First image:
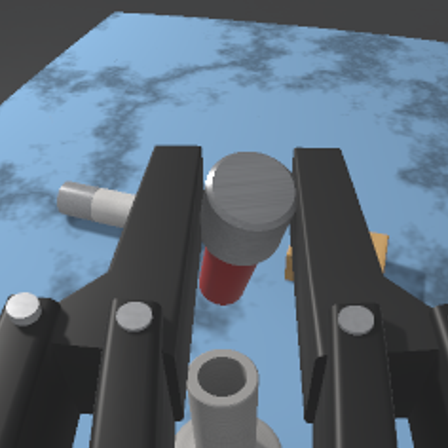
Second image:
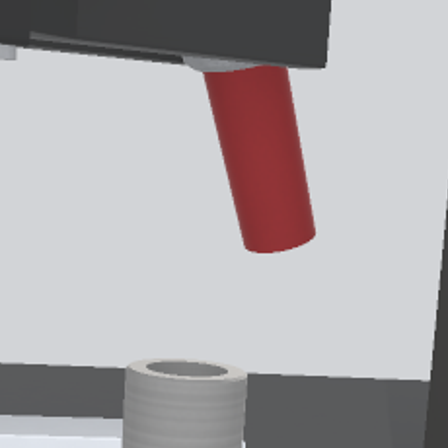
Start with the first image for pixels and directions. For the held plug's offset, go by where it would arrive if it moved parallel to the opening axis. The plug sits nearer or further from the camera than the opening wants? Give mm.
Further, 13.7 mm.
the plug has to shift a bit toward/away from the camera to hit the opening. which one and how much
toward, 13.7 mm
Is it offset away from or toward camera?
Away
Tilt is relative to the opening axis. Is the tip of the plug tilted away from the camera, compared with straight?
Yes
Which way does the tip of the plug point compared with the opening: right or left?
Left
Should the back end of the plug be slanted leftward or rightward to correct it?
It should be slanted leftward.
